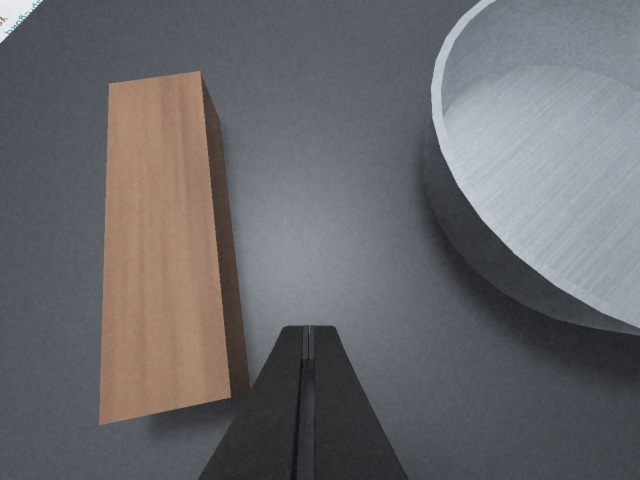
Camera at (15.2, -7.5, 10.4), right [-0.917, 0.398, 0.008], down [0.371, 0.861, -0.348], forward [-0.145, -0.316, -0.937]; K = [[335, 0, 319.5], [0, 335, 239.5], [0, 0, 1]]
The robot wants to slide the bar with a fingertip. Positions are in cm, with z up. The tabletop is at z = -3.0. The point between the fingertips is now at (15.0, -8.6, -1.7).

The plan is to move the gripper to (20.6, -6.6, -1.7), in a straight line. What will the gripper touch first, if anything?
The bar

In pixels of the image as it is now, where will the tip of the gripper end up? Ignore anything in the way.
(169, 462)

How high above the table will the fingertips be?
1.3 cm
